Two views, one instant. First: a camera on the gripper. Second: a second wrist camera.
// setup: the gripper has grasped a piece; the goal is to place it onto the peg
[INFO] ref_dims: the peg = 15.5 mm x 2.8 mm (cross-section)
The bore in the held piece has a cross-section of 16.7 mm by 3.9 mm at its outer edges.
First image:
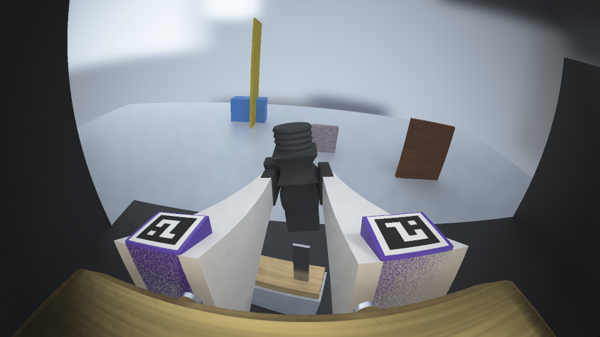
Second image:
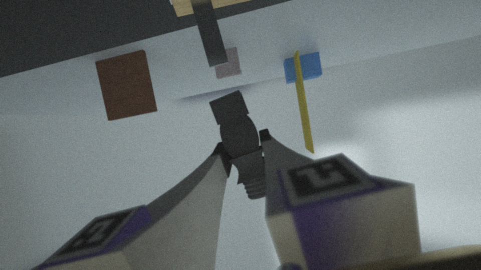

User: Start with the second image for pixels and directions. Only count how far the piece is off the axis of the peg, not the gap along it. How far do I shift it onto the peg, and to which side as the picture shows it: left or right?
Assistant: 3 mm to the right
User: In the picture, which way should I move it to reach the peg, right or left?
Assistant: right
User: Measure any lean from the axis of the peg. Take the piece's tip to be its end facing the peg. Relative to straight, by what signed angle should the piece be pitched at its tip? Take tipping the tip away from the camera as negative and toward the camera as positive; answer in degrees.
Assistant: +1.7°
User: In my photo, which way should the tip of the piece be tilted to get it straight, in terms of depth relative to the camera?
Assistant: Toward the camera
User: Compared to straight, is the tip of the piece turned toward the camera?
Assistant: No
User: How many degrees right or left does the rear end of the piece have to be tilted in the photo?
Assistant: 5.0° left.
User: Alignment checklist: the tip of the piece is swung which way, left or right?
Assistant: left
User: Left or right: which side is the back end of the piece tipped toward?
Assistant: Right
